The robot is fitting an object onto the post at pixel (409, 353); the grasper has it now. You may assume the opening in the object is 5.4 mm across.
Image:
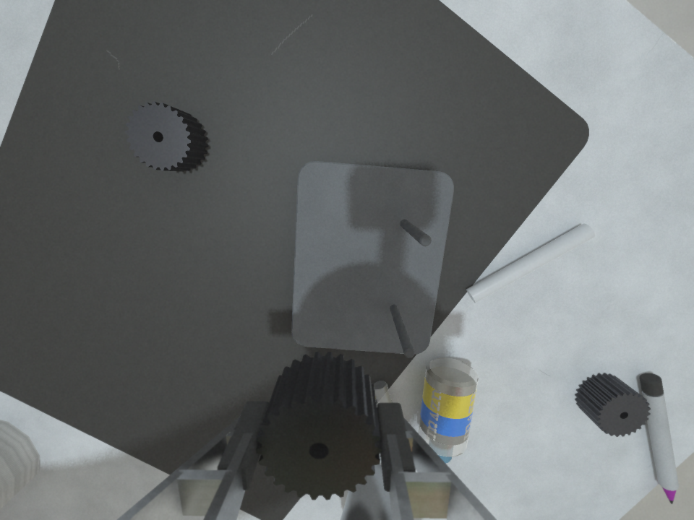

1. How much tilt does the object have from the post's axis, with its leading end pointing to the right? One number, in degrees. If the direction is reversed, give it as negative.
0

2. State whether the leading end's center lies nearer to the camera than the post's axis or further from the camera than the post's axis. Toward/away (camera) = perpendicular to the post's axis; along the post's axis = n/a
nearer

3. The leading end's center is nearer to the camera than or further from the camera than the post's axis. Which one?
nearer

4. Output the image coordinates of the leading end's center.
[324, 396]

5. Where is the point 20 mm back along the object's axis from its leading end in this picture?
[319, 443]

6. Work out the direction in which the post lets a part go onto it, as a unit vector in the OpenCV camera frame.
[0.00, -0.26, 0.97]

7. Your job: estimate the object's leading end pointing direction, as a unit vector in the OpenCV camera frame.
[0.00, -0.26, 0.97]

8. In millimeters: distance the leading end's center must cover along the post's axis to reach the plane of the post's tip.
42.8 mm

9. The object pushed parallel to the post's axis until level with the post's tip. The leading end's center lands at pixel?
[331, 337]

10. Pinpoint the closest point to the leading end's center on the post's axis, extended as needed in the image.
[432, 418]
